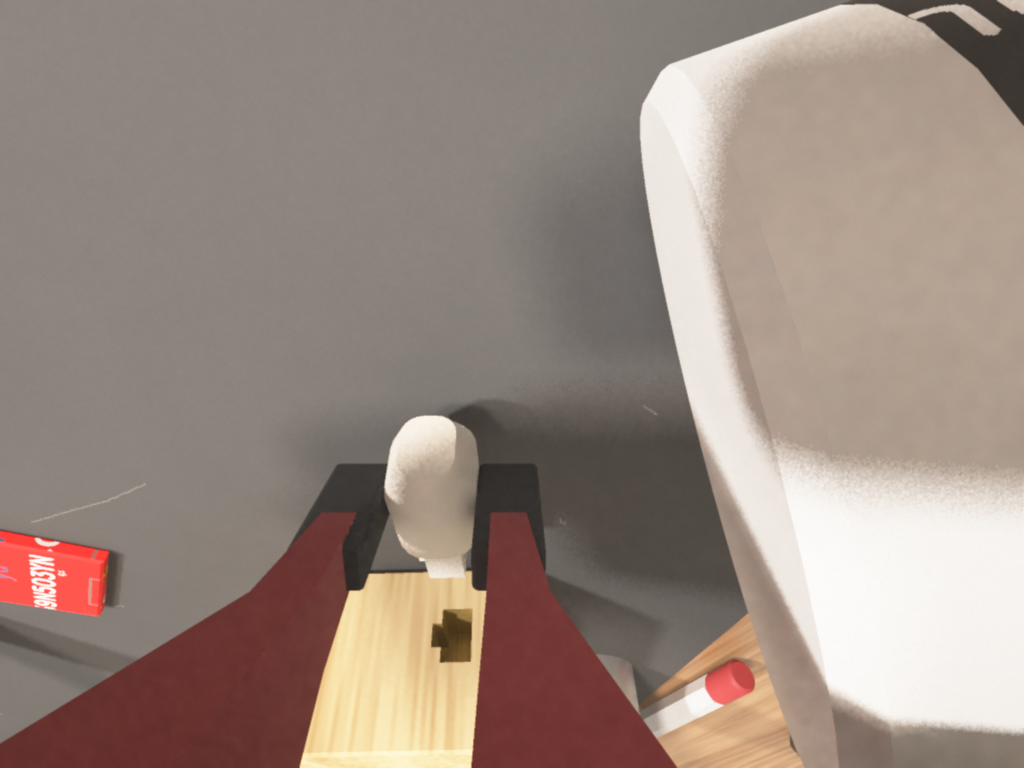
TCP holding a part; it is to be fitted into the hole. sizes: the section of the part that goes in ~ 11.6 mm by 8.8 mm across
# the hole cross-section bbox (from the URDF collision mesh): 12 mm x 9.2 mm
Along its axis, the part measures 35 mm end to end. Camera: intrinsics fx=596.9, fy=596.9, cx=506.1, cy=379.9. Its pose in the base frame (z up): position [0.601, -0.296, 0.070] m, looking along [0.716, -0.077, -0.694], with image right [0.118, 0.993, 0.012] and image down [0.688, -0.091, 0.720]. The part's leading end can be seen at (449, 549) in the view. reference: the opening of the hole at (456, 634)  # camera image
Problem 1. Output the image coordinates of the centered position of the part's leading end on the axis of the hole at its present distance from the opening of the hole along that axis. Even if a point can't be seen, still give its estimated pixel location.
(440, 567)
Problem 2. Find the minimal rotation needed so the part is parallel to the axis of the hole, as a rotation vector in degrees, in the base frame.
[0, -3, 0]
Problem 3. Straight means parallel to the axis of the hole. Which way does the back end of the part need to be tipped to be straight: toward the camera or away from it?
The back end needs to be tipped away from the camera.
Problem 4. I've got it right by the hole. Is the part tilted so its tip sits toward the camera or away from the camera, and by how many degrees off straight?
Tip away from the camera, 3°
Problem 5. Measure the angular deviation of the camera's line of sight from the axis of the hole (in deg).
22
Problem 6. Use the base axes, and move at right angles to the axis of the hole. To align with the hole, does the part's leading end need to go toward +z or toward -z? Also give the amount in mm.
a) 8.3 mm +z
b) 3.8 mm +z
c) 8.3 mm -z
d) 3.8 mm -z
b
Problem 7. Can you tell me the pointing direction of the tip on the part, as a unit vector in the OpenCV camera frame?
[0.03, 0.66, 0.75]
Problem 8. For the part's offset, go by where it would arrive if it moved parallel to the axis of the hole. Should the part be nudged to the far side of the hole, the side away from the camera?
No
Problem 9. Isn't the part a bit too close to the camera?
No
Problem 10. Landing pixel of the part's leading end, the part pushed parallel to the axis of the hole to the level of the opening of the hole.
(463, 618)
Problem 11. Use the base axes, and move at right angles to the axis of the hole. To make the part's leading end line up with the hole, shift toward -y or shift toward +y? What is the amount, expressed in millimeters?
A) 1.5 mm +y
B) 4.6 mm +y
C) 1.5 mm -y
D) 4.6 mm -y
C
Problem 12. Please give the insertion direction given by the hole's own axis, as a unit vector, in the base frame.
[1.00, -0.09, 0.00]
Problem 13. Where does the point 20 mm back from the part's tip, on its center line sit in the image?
(437, 495)
